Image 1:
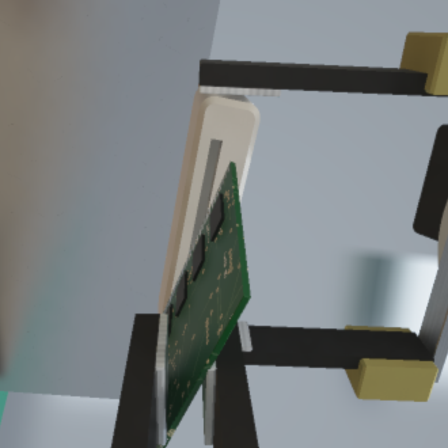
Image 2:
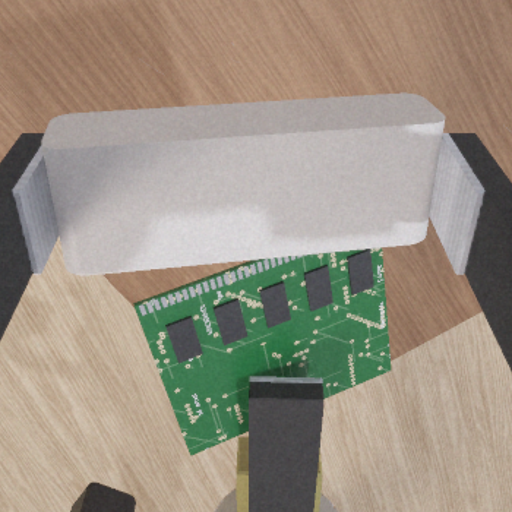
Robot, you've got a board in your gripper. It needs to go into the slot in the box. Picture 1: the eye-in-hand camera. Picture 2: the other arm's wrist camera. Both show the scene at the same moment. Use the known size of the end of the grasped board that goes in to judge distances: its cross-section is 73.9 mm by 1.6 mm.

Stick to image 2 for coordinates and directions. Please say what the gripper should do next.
Tilt the board's rear end 10 degrees to the left and 3 degrees nearer to the camera, pivoting on its leading end. Twist it 10 degrees anticlockwise, as seen from its rear end. Move the board 2.5 mm nearer to the camera. Then guide it straight in.
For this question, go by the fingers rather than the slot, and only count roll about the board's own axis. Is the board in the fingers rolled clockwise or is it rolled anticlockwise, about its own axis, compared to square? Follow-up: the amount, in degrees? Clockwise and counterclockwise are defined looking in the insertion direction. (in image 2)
clockwise, 20 degrees
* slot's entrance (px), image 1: [194, 251]
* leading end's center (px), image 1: [188, 262]
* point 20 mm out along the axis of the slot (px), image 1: [197, 274]
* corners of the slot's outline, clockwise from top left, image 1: [211, 138], [222, 140], [180, 343], [171, 342]
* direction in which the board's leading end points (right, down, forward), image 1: [0.02, -0.65, 0.76]
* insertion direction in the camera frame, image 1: [-0.04, -0.51, 0.86]
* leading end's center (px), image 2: [261, 258]
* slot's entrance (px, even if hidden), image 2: [261, 234]
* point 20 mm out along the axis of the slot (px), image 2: [261, 292]
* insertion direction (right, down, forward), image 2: [-0.01, -0.89, -0.46]
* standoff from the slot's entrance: 9.7 mm
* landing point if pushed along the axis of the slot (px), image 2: [261, 229]
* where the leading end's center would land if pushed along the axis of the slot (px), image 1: [187, 251]
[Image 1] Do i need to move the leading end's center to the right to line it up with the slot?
yes
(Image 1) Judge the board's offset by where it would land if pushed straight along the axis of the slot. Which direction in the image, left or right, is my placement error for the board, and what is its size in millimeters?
Left, 2.5 mm
